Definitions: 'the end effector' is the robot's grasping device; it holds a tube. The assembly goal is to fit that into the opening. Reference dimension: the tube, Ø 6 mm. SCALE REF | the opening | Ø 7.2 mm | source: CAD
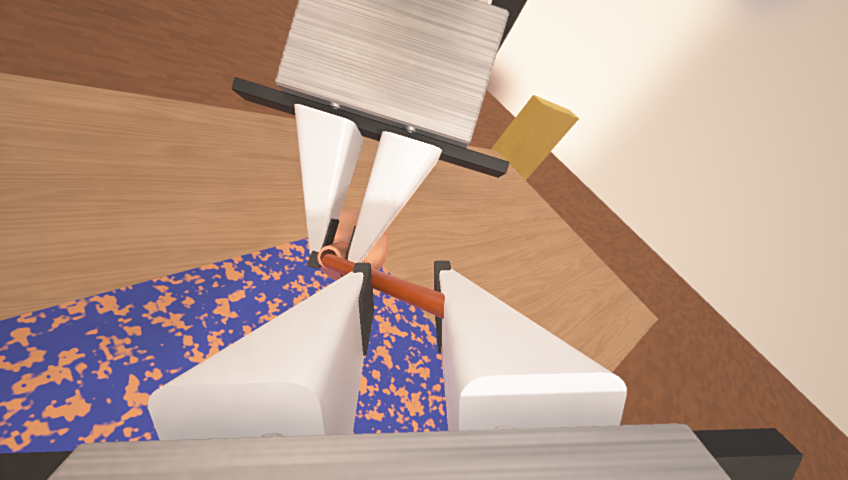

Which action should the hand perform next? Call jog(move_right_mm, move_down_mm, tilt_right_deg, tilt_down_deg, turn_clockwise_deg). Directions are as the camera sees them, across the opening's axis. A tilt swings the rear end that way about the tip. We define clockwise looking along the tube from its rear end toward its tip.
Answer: jog(-0.5, -1.1, -34, -3, 0)
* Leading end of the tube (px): (328, 261)
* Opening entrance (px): (328, 257)
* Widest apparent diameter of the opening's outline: 17 px
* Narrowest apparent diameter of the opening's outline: 17 px
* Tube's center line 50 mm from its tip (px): (390, 285)
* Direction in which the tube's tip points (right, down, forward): [-0.58, -0.11, 0.81]
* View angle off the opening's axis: 14°
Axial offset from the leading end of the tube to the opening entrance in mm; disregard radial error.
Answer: Unclear when looking along the axis: probably 0 to 6 mm. A look from the side would help.
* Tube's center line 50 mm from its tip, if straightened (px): (289, 282)
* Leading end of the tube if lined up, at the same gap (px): (327, 258)
